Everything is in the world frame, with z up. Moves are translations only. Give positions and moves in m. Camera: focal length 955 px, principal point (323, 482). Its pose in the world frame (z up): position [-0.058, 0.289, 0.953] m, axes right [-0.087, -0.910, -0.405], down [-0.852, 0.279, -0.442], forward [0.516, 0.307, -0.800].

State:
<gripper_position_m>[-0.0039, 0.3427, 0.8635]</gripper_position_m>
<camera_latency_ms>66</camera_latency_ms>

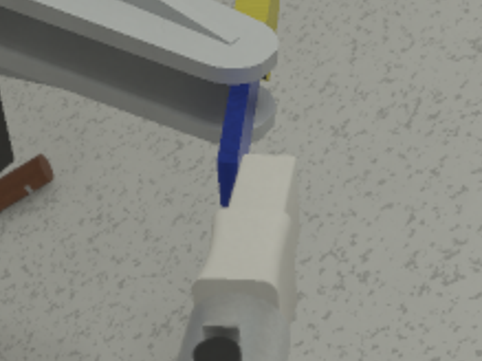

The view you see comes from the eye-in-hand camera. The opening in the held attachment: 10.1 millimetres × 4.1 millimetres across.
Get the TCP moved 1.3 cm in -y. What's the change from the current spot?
[0.0000, -0.0130, 0.0000]
